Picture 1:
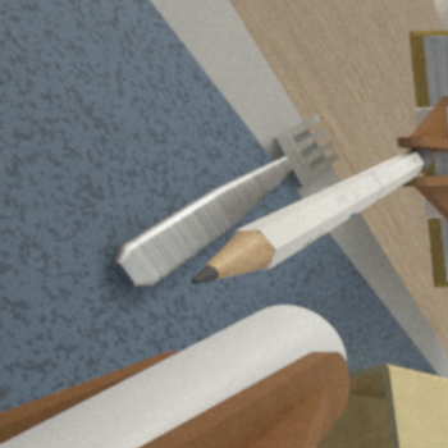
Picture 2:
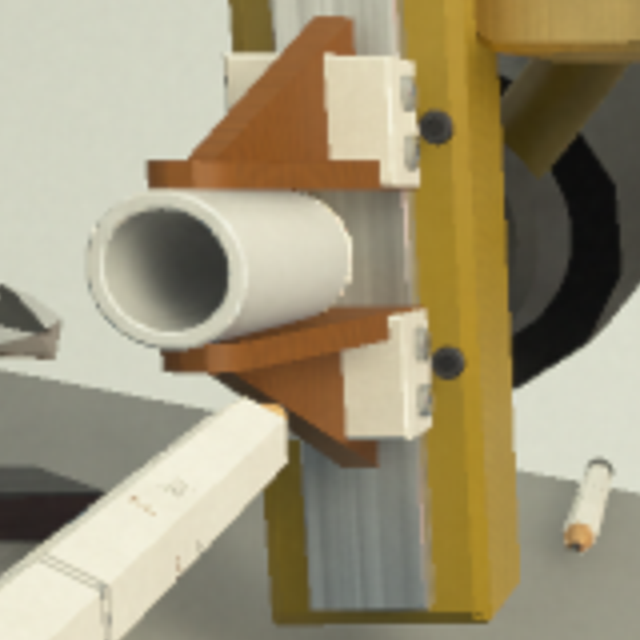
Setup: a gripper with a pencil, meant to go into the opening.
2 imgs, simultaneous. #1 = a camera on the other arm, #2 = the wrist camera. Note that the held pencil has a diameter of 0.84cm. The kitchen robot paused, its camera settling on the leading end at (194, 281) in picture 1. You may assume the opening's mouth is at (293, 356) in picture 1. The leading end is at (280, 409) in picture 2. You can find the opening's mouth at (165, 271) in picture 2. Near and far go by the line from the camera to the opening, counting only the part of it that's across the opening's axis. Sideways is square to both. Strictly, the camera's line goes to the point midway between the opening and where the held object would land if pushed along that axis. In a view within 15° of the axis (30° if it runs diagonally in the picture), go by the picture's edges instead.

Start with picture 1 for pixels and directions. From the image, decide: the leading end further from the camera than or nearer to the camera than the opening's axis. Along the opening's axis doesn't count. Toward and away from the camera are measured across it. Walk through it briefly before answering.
Picture 1: leading end at (194, 281), opening at (293, 356)
Picture 2: leading end at (280, 409), opening at (165, 271)
Let g be the gap along the axis, d the offset away from picture 1's camera, and s the offset downward in picture 1
s ≈ -16.4 mm
In picture 1 it looks -3.5 mm out along the axis: 0.55 g - 0.83 d - 0.12 s = -3.5
In picture 2 it looks -8.3 mm out along the axis: 0.31 g + 0.53 d + 0.79 s = -8.3
Solving: g = 1.8 mm, d = 7.8 mm
So: further
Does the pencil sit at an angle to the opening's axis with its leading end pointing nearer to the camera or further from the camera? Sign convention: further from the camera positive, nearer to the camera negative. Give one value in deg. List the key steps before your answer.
Leading end at (194, 281)
50 mm back along its center line: (321, 212)
If it were straight, that would be at (336, 230)
The difference has a component of 2.7 px further from the camera
At about 4.2 px/mm, that's 2.7 / 4.2 = 0.6 mm
Its back end leans asin(0.6 / 50) = 1° that way, so its leading end points nearer to the camera
So: -1
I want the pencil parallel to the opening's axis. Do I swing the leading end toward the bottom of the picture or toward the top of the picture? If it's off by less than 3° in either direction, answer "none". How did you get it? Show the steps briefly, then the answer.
Leading end at (194, 281)
50 mm back along its center line: (321, 212)
If it were straight, that would be at (336, 230)
The difference has a component of 22.3 px toward the top of the picture
At about 4.66 px/mm, that's 22.3 / 4.66 = 4.8 mm
Its back end leans asin(4.8 / 50) = 6° that way, so its leading end points toward the bottom of the picture
So: up
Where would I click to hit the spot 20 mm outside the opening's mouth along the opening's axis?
(347, 318)
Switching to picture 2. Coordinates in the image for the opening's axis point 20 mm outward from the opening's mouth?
(95, 280)
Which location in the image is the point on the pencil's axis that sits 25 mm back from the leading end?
(231, 453)
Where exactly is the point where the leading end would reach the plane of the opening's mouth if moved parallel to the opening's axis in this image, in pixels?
(285, 407)
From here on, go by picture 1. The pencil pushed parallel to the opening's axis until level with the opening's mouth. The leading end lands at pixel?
(186, 284)
